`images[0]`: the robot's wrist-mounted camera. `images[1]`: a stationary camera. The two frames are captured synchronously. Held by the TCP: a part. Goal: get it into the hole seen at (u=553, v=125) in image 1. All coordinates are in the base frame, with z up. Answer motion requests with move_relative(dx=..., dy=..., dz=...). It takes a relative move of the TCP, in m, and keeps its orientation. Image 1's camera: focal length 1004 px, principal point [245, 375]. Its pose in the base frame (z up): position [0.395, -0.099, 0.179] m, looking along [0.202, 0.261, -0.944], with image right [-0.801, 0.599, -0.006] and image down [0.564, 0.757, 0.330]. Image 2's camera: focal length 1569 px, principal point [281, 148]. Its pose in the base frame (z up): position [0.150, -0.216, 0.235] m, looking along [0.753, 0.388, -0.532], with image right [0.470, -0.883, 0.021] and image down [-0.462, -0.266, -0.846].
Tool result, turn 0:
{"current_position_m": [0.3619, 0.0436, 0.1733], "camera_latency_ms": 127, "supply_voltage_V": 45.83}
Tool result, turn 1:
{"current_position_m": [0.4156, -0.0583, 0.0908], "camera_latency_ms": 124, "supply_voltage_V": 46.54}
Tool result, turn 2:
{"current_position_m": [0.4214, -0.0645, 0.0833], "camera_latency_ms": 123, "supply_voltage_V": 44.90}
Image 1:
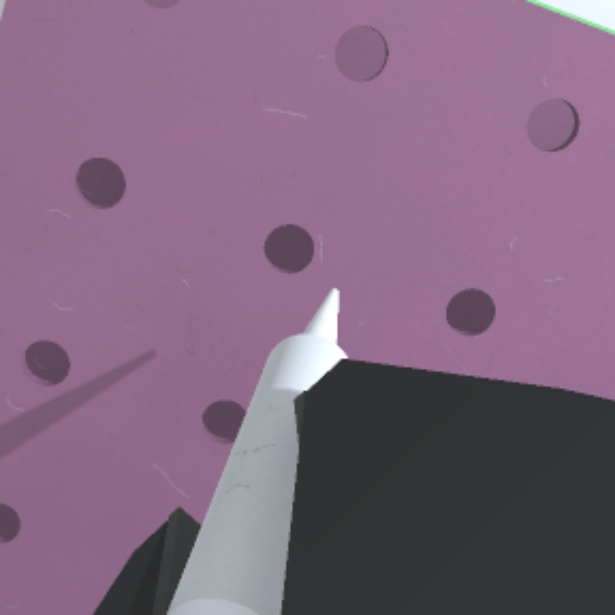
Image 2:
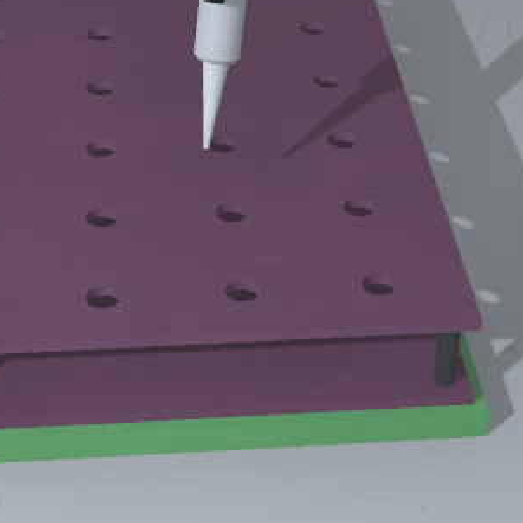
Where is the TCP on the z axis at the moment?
0.0833

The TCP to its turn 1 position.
move_relative(dx=-0.0058, dy=0.0062, dz=0.0075)

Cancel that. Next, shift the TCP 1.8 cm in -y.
move_relative(dx=0.0000, dy=-0.0180, dz=0.0000)

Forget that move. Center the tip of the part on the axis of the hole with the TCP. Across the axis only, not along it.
move_relative(dx=-0.0381, dy=0.0031, dz=0.0000)
